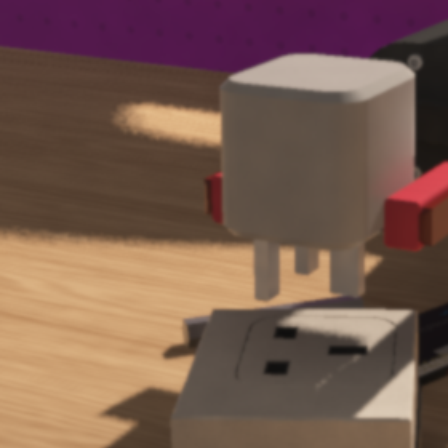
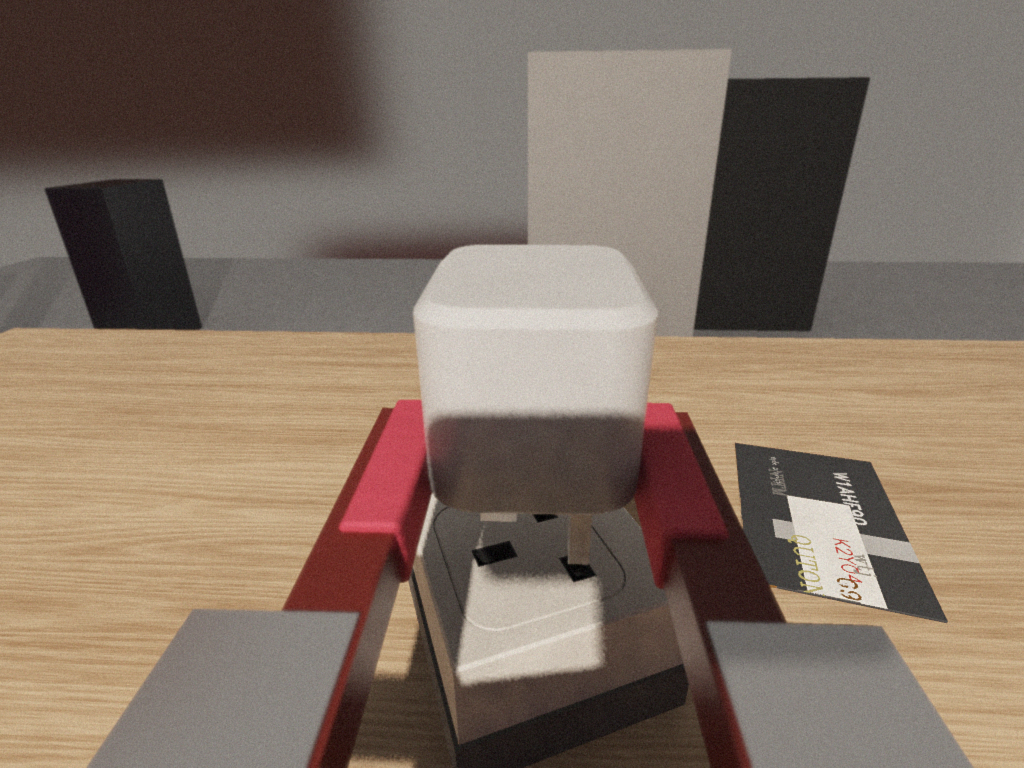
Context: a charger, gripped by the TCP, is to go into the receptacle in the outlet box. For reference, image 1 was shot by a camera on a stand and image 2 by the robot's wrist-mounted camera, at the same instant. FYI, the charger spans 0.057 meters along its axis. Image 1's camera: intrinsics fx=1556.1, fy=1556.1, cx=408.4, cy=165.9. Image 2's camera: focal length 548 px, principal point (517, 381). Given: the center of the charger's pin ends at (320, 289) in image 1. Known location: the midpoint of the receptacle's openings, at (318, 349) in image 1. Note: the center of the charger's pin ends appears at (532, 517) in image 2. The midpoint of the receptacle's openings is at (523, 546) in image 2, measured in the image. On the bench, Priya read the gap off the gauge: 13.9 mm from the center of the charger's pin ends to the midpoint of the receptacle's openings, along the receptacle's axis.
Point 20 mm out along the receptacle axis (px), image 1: (317, 276)
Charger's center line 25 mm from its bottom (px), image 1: (320, 195)
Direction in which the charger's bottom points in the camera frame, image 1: [-0.01, 0.97, 0.26]
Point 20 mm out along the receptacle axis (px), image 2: (523, 479)
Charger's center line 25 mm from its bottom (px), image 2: (533, 423)
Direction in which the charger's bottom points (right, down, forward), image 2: [0.00, 0.89, 0.46]
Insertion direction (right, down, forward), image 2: [0.01, 0.90, 0.43]
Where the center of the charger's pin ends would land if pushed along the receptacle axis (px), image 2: (532, 564)
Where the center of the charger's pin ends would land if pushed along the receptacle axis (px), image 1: (321, 339)
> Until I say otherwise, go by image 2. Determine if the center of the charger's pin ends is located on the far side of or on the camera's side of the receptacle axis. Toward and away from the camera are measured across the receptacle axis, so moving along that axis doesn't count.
Camera's side
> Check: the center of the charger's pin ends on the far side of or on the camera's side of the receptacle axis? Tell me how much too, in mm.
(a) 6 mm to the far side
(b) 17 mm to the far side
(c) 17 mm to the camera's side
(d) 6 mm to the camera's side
d
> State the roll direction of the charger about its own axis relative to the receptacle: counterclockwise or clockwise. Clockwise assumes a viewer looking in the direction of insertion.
Clockwise
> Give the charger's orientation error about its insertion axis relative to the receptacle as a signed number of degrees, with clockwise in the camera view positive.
22°
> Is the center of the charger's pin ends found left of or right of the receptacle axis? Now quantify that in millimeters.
2 mm right
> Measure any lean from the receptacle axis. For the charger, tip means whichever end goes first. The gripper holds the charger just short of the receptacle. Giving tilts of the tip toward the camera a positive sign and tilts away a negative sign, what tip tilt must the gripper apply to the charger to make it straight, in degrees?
+2°
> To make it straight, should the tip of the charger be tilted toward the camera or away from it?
The tip should be tilted 2° toward the camera.
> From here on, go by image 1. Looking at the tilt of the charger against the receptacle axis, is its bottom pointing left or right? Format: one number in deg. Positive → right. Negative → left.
-1
